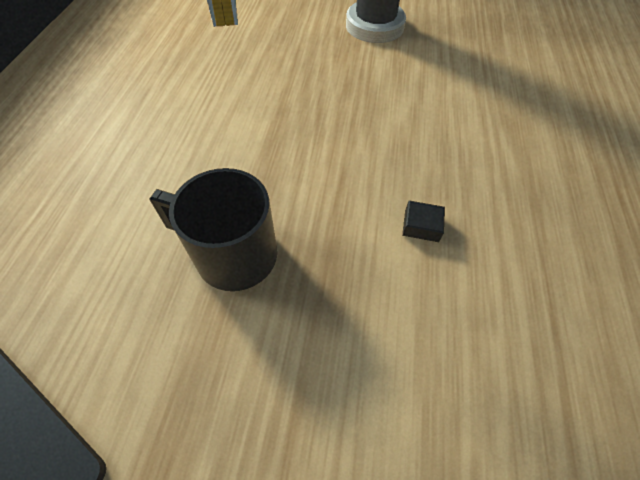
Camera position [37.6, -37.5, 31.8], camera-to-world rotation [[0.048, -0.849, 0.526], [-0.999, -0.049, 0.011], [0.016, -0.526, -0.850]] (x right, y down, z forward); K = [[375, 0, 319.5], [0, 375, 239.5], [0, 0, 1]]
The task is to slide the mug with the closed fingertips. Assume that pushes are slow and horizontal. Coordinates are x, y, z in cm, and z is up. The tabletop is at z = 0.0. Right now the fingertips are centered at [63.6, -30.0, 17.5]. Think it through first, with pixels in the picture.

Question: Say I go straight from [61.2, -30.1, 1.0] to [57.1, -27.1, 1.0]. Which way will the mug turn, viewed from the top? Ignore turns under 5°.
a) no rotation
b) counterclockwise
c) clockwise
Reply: Center of mass: [224, 234]
Path: [253, 199] to [217, 231]
Looking along the push, its line passes 2.2 cm right of the center of mass.
Pushing on the right turns it counterclockwise.
Answer: b
